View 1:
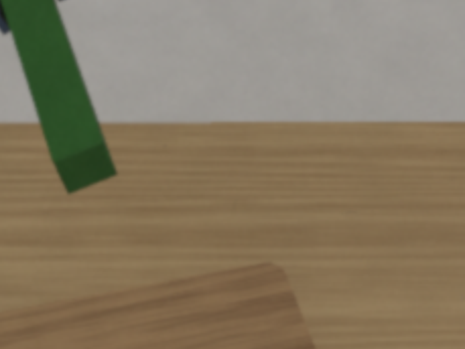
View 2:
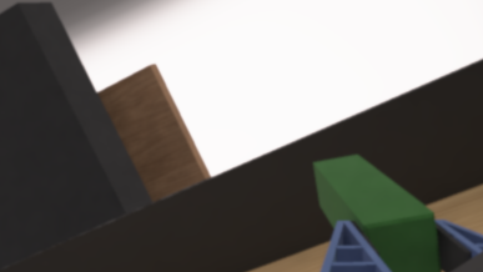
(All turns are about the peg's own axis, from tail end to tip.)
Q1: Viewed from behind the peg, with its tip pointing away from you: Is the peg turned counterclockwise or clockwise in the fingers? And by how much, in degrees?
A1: Counterclockwise, 10°
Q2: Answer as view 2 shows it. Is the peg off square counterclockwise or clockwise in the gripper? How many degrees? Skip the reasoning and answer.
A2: Counterclockwise, 10°
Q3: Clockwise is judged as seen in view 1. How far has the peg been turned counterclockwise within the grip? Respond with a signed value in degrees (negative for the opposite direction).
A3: -10
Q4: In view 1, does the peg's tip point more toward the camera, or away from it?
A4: Toward
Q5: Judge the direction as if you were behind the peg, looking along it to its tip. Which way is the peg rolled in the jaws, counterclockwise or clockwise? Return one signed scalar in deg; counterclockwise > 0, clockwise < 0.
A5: 10
